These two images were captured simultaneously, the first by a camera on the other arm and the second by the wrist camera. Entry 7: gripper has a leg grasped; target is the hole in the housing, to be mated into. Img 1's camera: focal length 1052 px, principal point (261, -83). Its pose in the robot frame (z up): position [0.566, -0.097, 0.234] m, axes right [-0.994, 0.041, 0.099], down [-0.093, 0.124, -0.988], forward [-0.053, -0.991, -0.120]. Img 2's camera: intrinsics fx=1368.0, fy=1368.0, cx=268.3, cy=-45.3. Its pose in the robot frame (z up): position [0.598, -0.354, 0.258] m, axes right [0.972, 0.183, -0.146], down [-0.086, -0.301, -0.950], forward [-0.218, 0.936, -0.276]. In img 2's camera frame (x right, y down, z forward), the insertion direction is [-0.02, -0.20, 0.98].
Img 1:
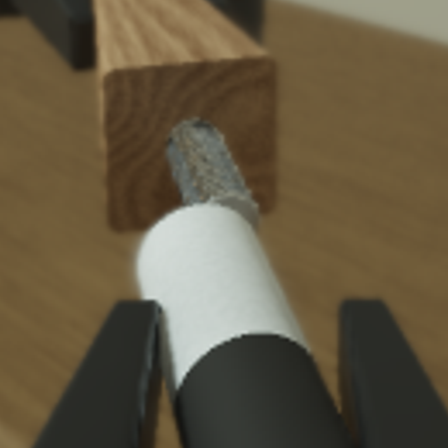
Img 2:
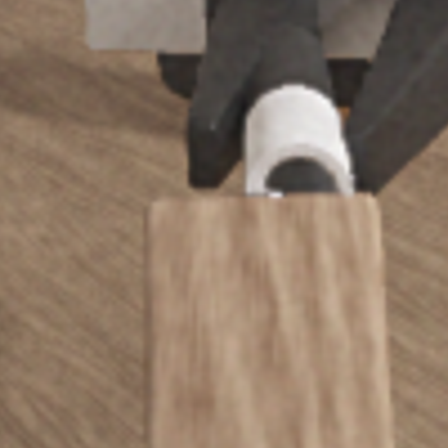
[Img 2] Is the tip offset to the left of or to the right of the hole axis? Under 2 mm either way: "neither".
left

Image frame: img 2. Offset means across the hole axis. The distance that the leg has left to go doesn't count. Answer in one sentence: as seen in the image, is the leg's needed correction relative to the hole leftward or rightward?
Its needed correction is rightward.

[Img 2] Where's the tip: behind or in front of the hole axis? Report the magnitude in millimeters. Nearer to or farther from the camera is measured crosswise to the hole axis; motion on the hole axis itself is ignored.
0.0 mm

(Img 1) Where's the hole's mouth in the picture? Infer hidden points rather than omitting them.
(199, 261)

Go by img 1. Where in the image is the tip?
(227, 225)

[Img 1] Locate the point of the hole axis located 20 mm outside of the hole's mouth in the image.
(169, 177)

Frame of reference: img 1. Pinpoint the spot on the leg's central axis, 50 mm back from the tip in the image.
(161, 72)

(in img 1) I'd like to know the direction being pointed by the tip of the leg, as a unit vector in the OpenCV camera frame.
[0.24, 0.21, -0.95]

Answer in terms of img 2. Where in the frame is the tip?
(261, 220)

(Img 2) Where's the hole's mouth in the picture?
(299, 195)

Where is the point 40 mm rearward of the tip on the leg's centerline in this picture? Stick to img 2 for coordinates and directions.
(267, 397)

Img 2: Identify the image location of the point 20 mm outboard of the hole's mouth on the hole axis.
(306, 264)

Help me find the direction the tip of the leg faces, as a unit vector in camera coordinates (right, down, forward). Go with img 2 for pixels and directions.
[-0.02, -0.20, 0.98]

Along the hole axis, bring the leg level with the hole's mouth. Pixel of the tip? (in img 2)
(261, 198)

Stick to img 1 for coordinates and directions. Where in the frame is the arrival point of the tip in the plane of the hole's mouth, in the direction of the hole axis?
(241, 257)

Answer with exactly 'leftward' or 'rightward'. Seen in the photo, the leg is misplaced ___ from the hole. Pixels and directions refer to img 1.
rightward

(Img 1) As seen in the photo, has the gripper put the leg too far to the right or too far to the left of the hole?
It has put it too far to the right.
